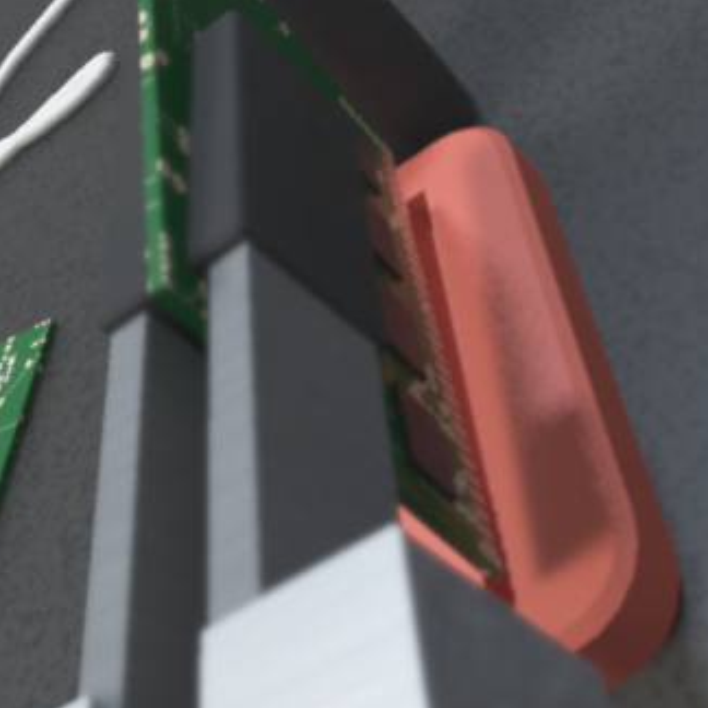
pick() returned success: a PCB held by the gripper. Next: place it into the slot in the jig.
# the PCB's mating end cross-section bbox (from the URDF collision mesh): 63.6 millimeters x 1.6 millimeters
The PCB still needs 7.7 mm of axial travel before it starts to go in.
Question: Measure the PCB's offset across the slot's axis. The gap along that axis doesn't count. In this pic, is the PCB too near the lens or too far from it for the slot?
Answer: Too near
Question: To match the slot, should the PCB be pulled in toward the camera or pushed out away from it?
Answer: Pushed out
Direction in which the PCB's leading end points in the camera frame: [0.55, 0.62, 0.56]
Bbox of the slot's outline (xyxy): [405, 188, 519, 621]
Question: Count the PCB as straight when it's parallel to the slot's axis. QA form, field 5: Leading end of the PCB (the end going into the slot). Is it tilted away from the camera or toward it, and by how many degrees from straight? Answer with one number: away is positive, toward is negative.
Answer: 9°
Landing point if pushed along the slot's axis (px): (469, 359)
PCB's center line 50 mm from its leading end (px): (188, 74)
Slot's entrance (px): (451, 366)
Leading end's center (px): (431, 327)
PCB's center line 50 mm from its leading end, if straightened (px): (137, 77)
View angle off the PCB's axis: 41°
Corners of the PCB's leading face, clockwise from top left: (380, 155), (390, 150), (501, 566), (487, 572)
